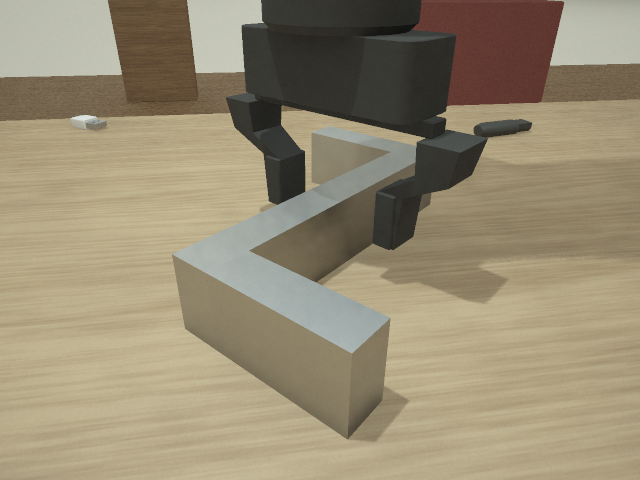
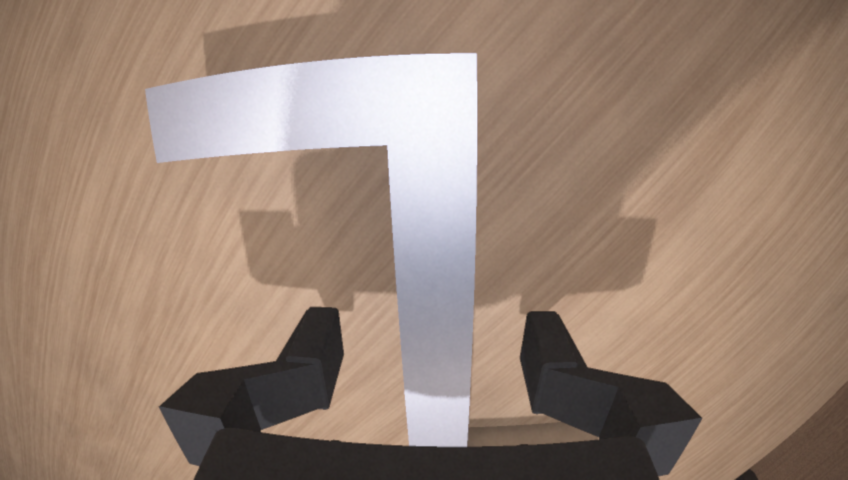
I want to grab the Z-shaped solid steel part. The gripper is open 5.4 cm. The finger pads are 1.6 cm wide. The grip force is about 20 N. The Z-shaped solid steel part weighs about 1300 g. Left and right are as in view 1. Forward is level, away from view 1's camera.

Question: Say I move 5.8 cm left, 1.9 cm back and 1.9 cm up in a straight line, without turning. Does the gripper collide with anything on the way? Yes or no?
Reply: Yes
